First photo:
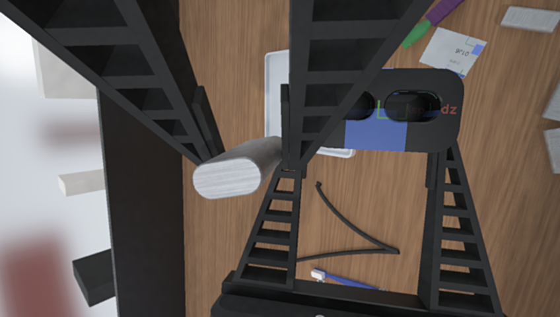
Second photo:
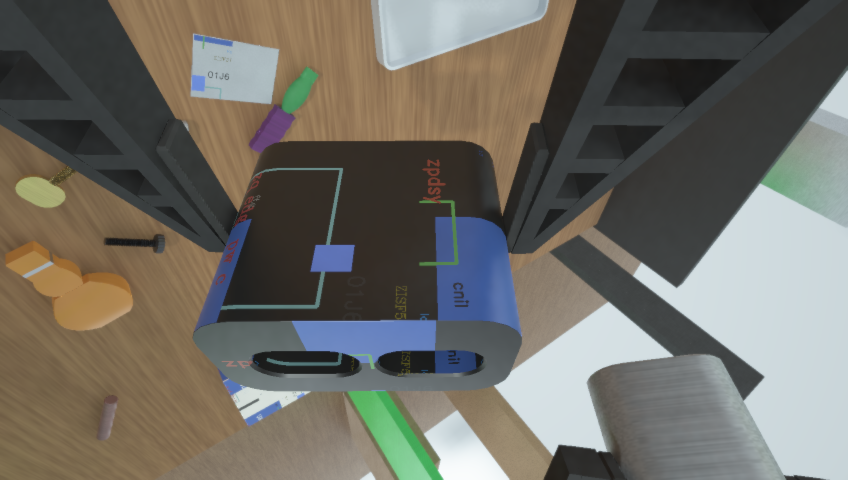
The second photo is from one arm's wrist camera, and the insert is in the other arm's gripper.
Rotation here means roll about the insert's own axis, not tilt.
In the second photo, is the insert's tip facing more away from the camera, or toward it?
Away
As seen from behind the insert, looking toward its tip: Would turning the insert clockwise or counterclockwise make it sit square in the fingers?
Clockwise
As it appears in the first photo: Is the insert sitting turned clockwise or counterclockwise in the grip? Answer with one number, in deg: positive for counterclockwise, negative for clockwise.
10
